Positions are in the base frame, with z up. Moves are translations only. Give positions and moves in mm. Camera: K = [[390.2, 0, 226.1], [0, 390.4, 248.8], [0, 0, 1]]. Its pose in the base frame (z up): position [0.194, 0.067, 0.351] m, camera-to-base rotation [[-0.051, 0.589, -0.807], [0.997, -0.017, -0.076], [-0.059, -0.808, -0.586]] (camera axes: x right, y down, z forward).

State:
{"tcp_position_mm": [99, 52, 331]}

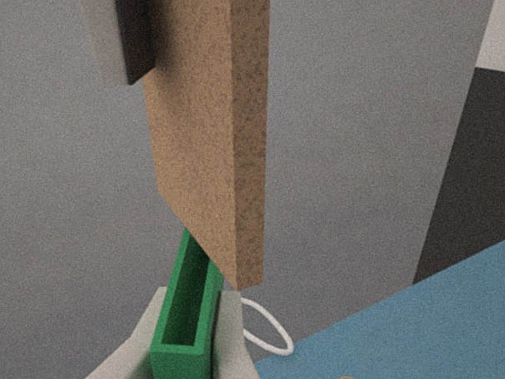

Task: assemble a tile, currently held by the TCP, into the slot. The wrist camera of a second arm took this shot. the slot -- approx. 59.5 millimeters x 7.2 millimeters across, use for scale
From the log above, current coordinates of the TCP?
[99, 52, 331]
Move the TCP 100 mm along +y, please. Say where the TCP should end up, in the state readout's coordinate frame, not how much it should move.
[99, 152, 331]
